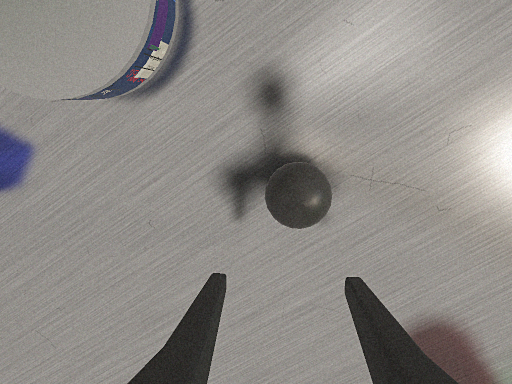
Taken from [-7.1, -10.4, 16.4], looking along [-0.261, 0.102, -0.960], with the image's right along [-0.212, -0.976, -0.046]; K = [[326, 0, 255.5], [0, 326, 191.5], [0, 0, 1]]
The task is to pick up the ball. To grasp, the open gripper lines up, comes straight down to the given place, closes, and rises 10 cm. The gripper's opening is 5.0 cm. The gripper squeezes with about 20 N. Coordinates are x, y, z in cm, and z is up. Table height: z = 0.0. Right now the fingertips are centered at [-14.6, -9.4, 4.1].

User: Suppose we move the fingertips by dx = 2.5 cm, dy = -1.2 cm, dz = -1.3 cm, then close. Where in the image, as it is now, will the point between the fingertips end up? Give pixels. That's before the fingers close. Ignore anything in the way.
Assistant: [300, 214]

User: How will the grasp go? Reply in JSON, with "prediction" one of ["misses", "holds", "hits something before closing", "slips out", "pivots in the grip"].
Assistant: {"prediction": "slips out"}
